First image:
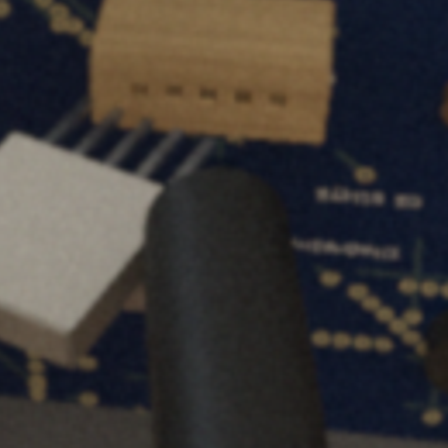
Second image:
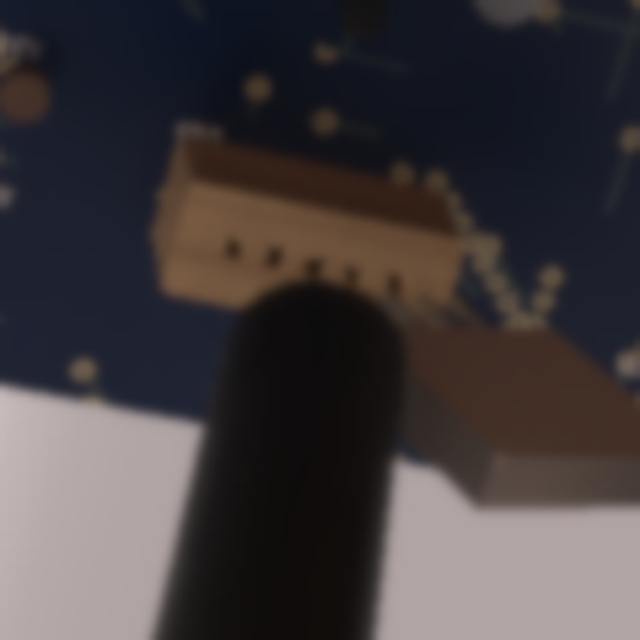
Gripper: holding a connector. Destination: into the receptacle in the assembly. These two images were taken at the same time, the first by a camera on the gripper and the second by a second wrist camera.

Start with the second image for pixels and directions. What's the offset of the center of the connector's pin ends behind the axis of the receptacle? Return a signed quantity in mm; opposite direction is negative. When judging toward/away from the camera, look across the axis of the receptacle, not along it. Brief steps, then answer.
The second image: tip at [385, 296], receptacle at [315, 266]
The first image: tip at [149, 121], receptacle at [207, 96]
Let g be the gap along the axis, d the offset away from the second image's camera, and s the offset to the right in the second image
s ≈ 3.4 mm
In the second image it looks 2.9 mm out along the axis: 0.41 g + 0.91 d - 0.02 s = 2.9
In the first image it looks 2.6 mm out along the axis: 0.63 g - 0.59 d + 0.51 s = 2.6
Solving: g = 3.1 mm, d = 1.9 mm
Answer: 1.9

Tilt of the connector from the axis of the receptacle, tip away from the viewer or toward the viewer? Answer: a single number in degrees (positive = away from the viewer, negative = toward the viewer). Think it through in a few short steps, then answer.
Tip at [385, 296]
20 mm back along its center line: [566, 458]
If it were straight, that would be at [440, 449]
The difference has a component of 62.9 px away from the viewer
At about 16.57 px/mm, that's 62.9 / 16.57 = 3.8 mm
Its rear end leans asin(3.8 / 20) = 11° that way, so its tip points toward the viewer
Answer: -11

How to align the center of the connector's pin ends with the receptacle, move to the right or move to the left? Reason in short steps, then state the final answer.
Tip at [385, 296], receptacle at [315, 266]
Gap along the axis ≈ 3.2 mm
Pushed straight in, it lands at [377, 274]
Its miss has a component of 56.9 px to the right
Scale that way ≈ 16.59 px/mm
Offset = 56.9 / 16.59 = 3.4 mm
Answer: left

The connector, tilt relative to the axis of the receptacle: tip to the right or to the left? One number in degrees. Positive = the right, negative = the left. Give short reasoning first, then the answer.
Tip at [385, 296]
20 mm back along its center line: [566, 458]
If it were straight, that would be at [440, 449]
The difference has a component of 118.8 px to the right
At about 18.83 px/mm, that's 118.8 / 18.83 = 6.3 mm
Its rear end leans asin(6.3 / 20) = 18° that way, so its tip points to the left
Answer: -18

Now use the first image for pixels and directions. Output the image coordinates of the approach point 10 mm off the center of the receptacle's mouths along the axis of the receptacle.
[191, 183]

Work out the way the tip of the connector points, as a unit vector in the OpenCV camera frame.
[0.54, -0.51, 0.67]

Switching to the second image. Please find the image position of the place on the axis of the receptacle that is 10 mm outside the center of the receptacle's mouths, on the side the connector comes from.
[336, 335]

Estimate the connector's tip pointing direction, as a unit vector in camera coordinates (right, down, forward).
[-0.53, -0.37, 0.76]

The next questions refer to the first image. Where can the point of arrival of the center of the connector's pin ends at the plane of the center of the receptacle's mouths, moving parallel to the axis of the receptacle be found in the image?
[155, 94]
